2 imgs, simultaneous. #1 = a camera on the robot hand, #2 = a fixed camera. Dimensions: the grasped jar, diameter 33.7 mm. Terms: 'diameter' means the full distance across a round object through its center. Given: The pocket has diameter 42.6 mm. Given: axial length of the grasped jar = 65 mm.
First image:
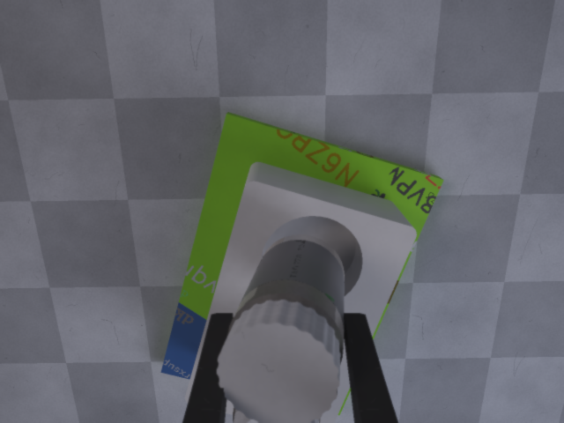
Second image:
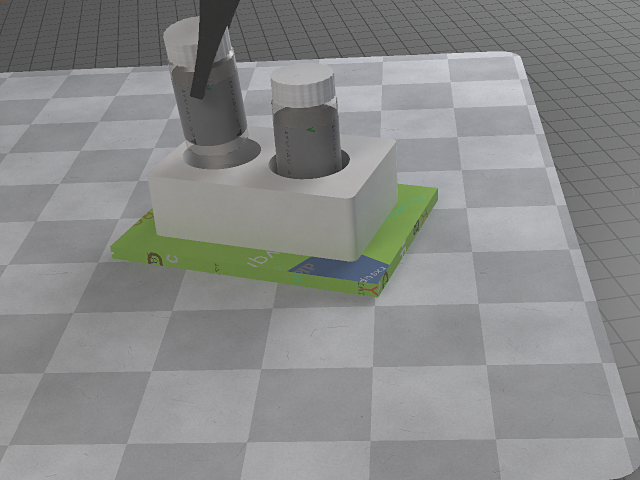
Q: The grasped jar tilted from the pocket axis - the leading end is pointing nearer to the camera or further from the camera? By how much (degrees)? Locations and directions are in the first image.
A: 3 degrees further
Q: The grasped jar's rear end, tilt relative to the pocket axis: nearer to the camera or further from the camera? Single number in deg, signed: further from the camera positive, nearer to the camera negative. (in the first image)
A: -3
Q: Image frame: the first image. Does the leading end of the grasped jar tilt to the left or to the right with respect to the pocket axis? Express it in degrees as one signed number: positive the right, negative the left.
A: 8
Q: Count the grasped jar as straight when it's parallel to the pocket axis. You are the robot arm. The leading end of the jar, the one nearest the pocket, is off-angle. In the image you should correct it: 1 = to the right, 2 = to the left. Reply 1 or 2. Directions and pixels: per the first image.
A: 2
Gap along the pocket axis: 0.008 m
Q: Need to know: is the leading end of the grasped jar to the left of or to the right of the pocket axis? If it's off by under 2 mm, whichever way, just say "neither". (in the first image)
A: Left
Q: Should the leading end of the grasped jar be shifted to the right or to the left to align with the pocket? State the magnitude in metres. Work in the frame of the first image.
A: 0.004 m right
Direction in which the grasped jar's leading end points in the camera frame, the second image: [0.11, 0.79, 0.60]
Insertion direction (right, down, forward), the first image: [0.00, -0.34, 0.94]
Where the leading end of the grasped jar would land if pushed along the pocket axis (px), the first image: [300, 263]
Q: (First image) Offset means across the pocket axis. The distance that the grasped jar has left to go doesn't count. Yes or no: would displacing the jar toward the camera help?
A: No
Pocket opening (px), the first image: [311, 263]
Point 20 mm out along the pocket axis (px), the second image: [217, 117]
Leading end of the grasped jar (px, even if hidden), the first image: [301, 272]
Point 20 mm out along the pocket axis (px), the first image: [315, 287]
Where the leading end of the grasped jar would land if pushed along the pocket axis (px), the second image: [219, 156]
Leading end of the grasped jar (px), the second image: [218, 141]
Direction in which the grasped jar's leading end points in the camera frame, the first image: [0.15, -0.30, 0.94]
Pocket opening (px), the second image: [221, 152]
